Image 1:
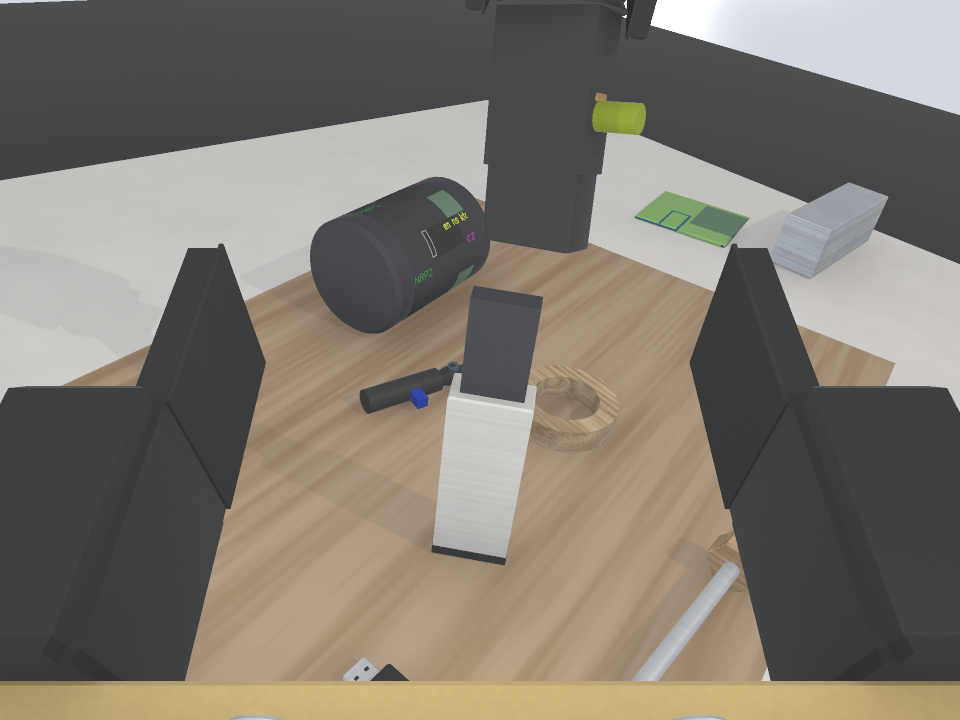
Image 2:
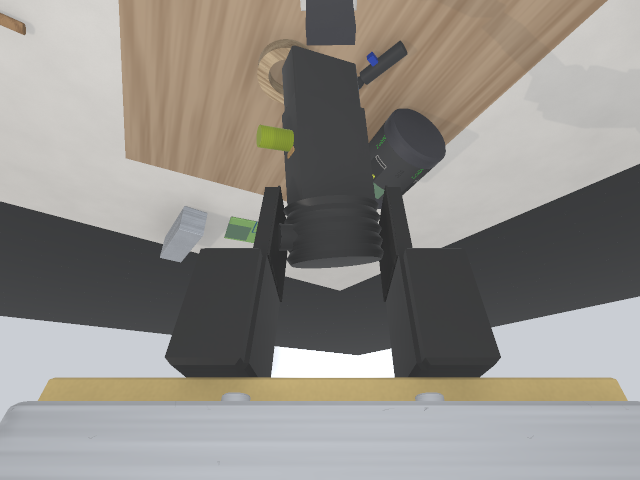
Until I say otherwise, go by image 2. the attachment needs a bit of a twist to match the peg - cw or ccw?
ccw

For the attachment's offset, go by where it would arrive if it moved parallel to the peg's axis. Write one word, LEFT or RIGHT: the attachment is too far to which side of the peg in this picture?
LEFT

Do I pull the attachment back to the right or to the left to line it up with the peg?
right

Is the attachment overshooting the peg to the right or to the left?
left

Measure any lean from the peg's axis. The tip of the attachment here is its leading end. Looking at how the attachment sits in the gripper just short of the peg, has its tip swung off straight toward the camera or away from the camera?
Its tip has swung 18° toward the camera.

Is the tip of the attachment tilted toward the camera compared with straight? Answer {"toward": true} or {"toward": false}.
{"toward": true}

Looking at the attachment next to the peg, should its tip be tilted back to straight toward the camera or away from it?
Its tip should be tilted back away from the camera.

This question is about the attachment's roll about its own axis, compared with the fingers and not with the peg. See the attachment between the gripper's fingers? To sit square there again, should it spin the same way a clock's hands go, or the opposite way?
It should spin the opposite way to a clock's hands, by 26°.

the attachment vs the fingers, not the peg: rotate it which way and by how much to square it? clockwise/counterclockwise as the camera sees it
counterclockwise, 26°

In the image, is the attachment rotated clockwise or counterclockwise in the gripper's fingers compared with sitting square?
clockwise

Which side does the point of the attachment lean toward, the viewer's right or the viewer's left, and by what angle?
The viewer's left, 3°

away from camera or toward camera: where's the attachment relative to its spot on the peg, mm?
away from camera, 1.8 mm

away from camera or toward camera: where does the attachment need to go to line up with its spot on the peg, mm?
toward camera, 1.8 mm

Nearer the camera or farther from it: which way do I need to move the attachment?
Nearer the camera.
